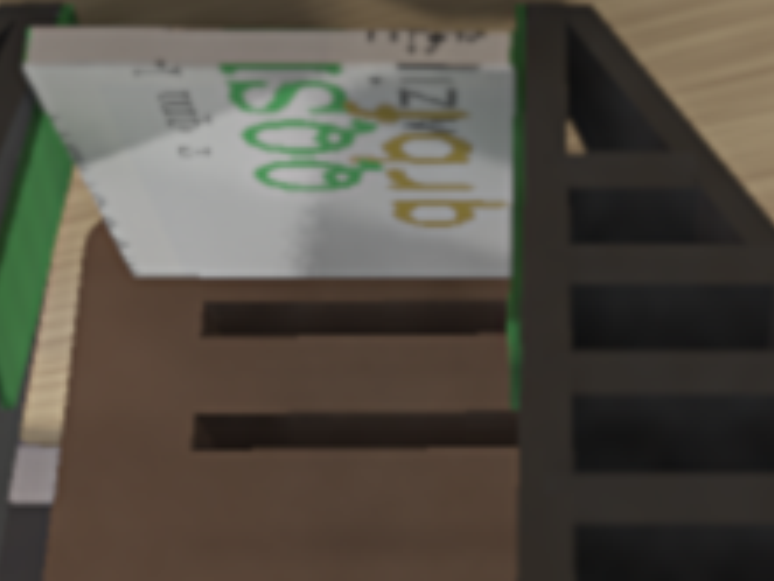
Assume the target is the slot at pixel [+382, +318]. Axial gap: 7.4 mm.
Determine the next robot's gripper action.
Shift the held SD card 2.5 mm right and 2.5 mm closer to the camera. Then guide it straight in.
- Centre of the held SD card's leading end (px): (325, 261)
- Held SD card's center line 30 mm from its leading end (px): (274, 64)
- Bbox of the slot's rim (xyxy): [200, 298, 564, 337]
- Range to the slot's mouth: 12.9 cm
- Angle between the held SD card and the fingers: 71 degrees
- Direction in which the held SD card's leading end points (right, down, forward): [-0.02, 0.51, 0.86]
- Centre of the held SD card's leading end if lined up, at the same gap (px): (373, 284)
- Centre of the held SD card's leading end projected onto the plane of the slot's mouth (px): (336, 295)
